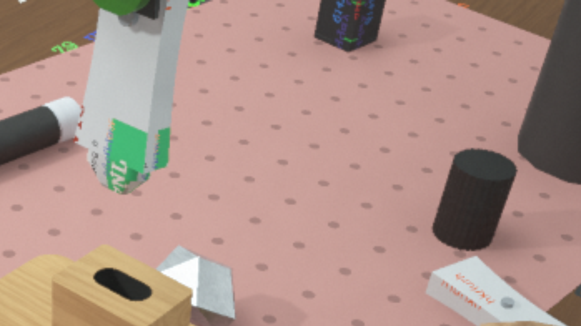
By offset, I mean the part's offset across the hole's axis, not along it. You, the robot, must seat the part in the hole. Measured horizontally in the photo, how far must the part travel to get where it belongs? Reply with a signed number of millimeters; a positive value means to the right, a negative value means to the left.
+3.0 mm
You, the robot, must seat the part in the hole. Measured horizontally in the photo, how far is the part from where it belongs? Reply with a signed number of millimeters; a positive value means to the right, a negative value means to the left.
-3.0 mm
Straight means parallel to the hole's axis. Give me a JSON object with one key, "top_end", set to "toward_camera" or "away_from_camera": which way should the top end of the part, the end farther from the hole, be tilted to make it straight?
{"top_end": "toward_camera"}
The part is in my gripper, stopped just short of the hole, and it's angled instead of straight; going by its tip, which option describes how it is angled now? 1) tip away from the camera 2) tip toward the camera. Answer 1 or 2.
2
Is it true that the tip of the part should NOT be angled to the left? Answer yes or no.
yes
